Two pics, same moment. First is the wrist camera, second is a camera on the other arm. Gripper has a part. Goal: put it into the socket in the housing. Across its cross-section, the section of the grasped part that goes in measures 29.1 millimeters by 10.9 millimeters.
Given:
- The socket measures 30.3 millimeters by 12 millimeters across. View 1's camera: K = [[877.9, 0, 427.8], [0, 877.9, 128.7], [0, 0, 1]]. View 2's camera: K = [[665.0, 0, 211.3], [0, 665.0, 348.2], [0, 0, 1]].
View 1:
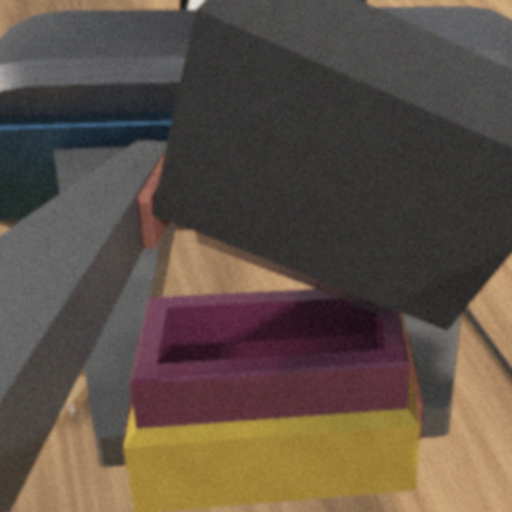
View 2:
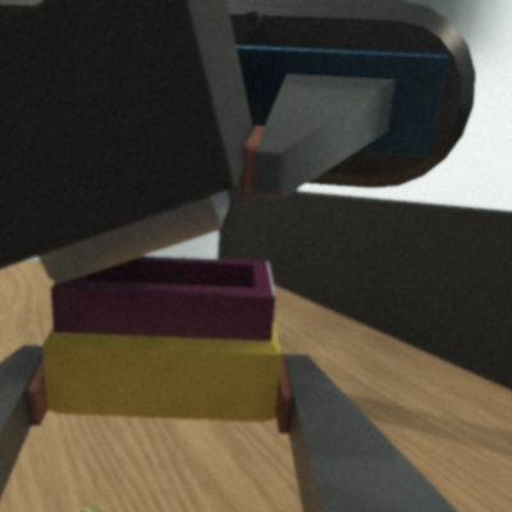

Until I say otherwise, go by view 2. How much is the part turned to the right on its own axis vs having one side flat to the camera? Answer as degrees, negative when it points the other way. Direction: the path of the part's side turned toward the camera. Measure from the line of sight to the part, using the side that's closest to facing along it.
-21.0
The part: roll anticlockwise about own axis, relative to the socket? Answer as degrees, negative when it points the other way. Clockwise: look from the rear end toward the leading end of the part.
-8.5
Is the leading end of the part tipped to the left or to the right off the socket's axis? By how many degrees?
23.5° right
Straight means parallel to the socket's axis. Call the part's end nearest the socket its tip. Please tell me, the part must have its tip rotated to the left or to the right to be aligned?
To the left.
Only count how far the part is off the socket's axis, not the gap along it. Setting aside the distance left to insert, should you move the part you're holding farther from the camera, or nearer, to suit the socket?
Farther
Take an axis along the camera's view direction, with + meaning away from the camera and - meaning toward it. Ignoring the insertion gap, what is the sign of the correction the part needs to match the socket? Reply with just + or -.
+
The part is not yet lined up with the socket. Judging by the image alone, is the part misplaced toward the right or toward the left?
Toward the left
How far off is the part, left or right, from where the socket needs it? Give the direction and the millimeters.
4 mm left
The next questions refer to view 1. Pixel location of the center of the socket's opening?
(273,327)
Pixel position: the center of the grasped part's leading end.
(296,260)
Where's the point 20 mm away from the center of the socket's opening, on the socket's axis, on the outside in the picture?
(267,205)
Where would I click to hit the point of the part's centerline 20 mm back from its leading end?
(352,145)
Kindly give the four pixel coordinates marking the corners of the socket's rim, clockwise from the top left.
(167,307), (377,295), (385,349), (156,364)
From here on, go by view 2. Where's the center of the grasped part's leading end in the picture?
(143,246)
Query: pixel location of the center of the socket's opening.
(167,272)
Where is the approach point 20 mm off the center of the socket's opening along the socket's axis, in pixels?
(168,153)
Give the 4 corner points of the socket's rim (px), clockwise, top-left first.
(85,257), (253,264), (256,288), (72,280)
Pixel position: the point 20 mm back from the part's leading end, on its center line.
(87,123)
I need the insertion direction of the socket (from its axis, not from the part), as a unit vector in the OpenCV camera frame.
[-0.04, 0.90, 0.43]
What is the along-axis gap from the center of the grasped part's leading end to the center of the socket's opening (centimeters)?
0.6
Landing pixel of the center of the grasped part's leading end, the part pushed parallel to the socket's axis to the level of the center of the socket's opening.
(143,284)
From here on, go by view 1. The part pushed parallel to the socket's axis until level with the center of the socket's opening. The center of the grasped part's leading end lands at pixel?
(297,296)
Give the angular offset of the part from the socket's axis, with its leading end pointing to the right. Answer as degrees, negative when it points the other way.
-23.5
